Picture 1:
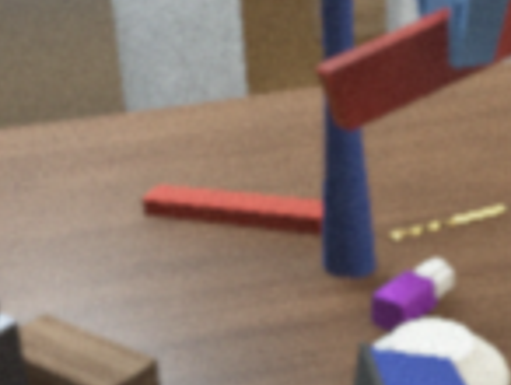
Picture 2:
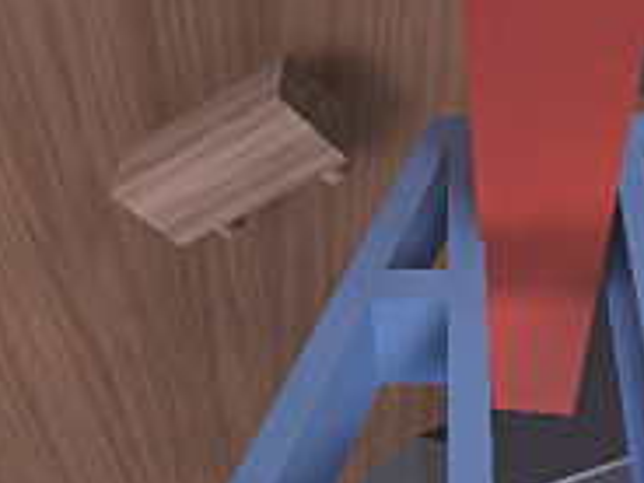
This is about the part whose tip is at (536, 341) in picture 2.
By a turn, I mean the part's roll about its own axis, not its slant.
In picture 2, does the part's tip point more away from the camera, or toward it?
away
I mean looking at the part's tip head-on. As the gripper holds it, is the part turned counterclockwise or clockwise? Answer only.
counterclockwise
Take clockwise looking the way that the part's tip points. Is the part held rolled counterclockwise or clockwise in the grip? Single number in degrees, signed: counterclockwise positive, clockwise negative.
-6
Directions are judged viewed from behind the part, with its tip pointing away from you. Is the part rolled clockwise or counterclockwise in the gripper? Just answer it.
clockwise
